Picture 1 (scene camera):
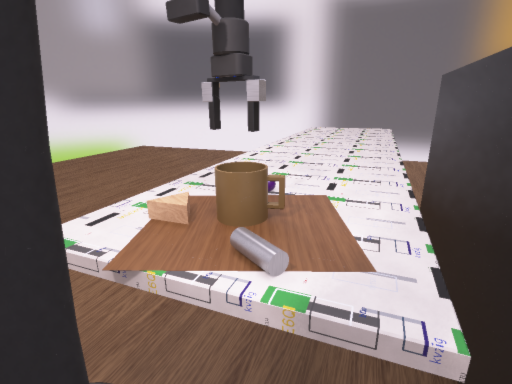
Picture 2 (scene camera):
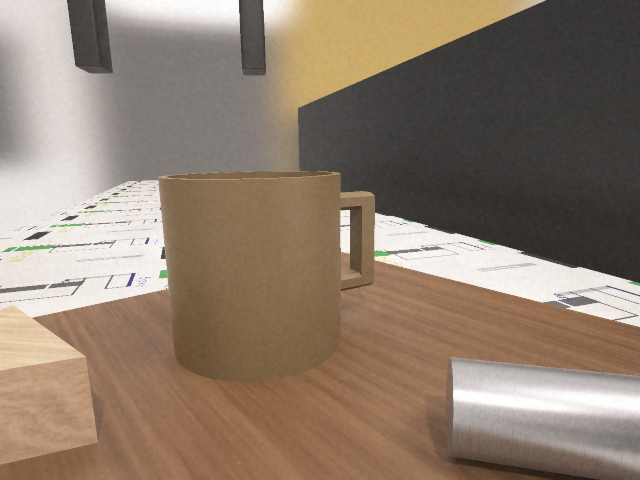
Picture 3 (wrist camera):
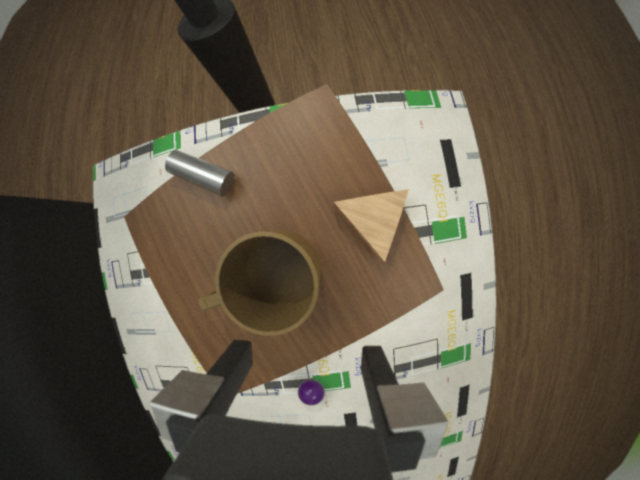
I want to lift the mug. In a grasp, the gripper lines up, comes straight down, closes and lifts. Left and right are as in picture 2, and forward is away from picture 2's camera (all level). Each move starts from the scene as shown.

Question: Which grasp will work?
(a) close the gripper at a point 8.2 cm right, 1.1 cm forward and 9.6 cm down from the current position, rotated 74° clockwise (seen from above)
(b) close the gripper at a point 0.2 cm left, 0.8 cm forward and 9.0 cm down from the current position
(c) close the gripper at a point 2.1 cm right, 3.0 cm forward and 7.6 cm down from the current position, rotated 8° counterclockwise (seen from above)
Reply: (a)
